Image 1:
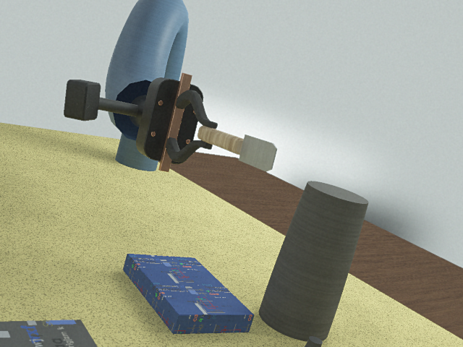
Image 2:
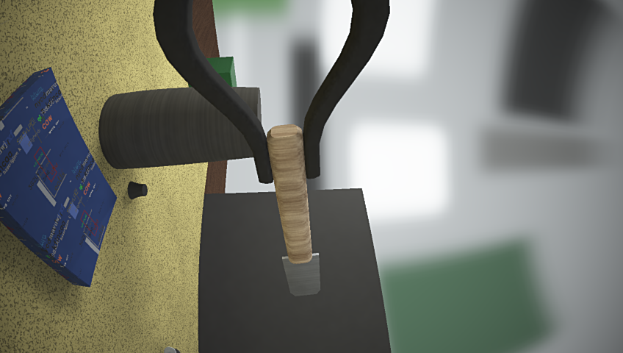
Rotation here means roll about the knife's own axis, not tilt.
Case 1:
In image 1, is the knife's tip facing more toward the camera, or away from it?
toward

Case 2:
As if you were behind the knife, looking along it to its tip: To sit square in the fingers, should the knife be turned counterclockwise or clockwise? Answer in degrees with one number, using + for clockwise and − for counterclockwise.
-1
